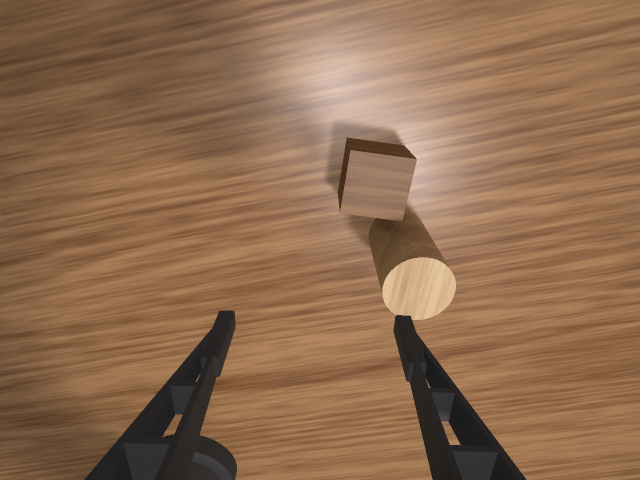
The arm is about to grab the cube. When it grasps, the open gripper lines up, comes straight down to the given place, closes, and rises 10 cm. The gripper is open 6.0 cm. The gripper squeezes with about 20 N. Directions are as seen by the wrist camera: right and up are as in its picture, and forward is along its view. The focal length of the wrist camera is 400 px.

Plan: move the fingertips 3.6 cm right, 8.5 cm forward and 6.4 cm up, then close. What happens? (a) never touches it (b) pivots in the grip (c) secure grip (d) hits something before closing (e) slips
c
